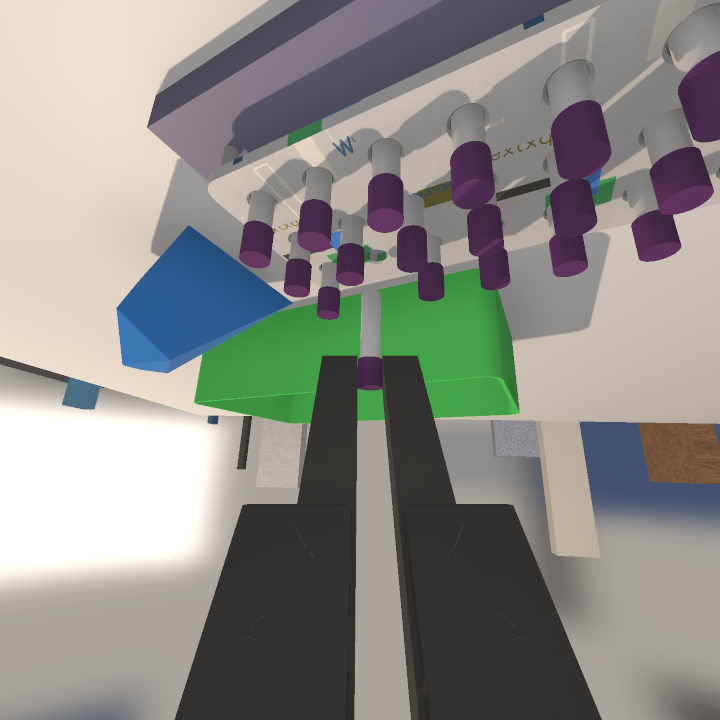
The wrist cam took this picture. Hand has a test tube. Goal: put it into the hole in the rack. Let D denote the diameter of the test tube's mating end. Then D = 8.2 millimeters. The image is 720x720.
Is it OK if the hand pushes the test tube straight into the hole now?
Not yet. Shift the test tube 2.1 mm right and 4.6 mm closer to the camera. Then guide it straight in.
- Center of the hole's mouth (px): [377, 257]
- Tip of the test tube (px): [371, 293]
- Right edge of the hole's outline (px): [387, 257]
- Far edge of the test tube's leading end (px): [371, 298]
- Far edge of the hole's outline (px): [376, 263]
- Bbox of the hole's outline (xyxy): [366, 250, 387, 263]
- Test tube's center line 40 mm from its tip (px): [369, 385]
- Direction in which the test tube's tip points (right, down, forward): [0.03, -0.95, 0.30]
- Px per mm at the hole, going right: 2.4
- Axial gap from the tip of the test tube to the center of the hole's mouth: 15.1 mm
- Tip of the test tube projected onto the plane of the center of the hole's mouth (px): [372, 263]
